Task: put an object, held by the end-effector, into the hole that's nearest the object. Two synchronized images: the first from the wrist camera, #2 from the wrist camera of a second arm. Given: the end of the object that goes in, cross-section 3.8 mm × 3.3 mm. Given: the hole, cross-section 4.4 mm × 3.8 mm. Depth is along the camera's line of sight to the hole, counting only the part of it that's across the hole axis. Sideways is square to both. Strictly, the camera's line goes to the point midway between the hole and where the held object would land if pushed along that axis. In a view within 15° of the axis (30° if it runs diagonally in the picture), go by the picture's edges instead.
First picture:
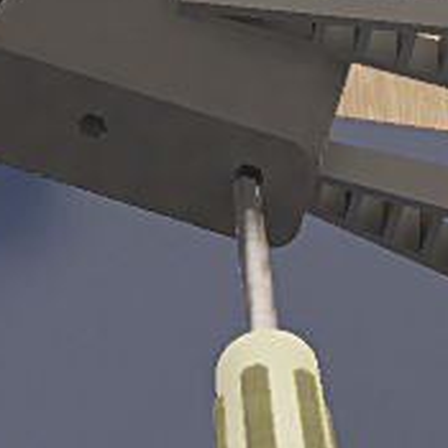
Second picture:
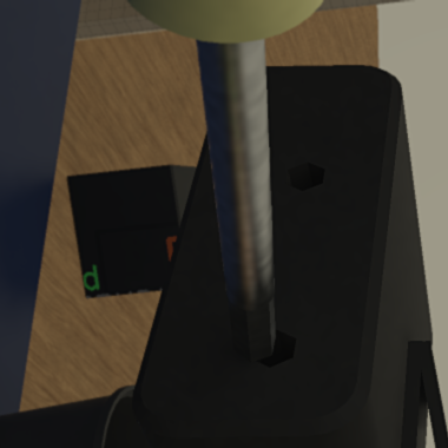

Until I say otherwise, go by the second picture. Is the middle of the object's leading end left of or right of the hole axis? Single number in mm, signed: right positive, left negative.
-1.4
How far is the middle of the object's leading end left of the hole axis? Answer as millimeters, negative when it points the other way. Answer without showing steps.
1.4
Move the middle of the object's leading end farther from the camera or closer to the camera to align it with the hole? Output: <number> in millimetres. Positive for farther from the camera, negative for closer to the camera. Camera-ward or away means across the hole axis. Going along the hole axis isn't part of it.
-0.6
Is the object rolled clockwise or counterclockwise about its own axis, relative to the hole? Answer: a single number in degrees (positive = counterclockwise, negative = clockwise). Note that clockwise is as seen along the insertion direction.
-3
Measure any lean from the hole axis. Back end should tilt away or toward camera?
away
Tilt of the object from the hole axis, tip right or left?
left
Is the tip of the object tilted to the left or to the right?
The tip is tilted to the left.
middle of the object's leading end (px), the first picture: [245, 187]
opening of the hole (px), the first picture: [249, 176]
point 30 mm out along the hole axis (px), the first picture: [196, 312]
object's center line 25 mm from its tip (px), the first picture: [256, 278]
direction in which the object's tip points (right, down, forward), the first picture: [-0.08, -0.33, 0.94]
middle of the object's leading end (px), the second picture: [254, 344]
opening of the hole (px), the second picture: [273, 348]
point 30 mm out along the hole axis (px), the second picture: [189, 69]
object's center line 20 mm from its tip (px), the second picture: [245, 223]
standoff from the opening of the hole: 0.6 mm
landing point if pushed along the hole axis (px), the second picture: [256, 348]
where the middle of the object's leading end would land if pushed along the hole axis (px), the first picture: [246, 185]
